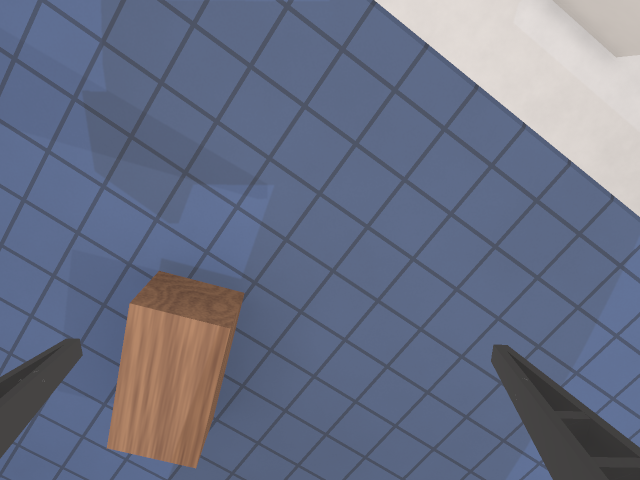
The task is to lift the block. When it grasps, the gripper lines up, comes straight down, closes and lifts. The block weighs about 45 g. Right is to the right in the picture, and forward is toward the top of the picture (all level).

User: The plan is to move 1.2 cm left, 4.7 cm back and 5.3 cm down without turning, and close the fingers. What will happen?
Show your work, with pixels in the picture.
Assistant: Open fingertips: (139, 374) and (401, 378)
Their height above the table: 1.7 cm
Way in: a finger hits the block at (117, 387).
Answer: A finger hits the block on the way in.

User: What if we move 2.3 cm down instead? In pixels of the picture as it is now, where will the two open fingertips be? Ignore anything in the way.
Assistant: (119, 306) and (465, 310)

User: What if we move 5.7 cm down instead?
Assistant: (158, 264) and (439, 268)

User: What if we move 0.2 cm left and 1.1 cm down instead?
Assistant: (92, 326) and (470, 331)

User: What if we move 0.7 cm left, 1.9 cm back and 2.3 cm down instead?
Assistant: (106, 357) and (436, 361)

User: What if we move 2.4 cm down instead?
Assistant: (121, 304) and (464, 309)

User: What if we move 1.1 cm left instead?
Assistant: (40, 346) and (450, 352)
